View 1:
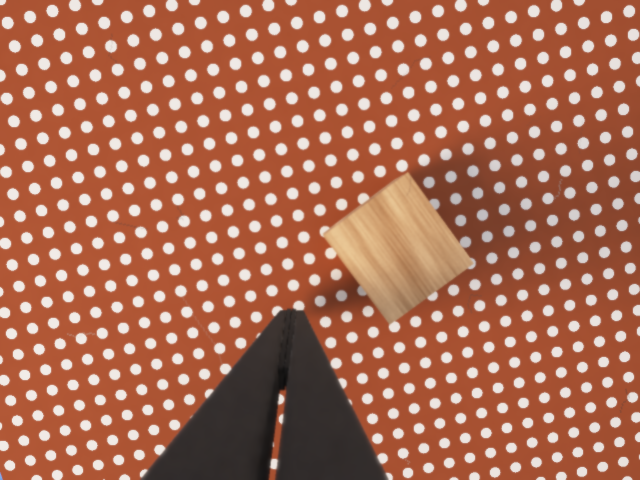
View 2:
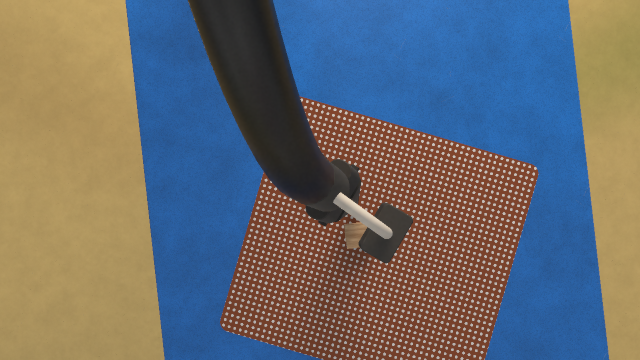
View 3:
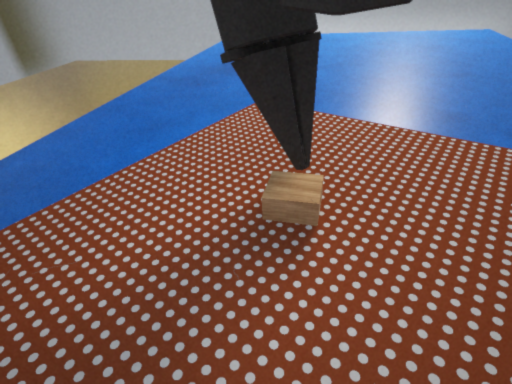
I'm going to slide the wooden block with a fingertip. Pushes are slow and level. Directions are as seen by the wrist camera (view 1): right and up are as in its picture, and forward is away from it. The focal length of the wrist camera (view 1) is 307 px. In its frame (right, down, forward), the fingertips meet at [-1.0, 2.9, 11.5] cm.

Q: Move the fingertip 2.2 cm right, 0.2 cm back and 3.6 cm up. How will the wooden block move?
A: It slides, and turns clockwise by about 35° (seen from above).

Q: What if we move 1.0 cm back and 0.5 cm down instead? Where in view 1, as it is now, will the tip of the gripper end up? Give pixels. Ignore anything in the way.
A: [289, 339]

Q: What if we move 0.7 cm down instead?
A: [292, 336]
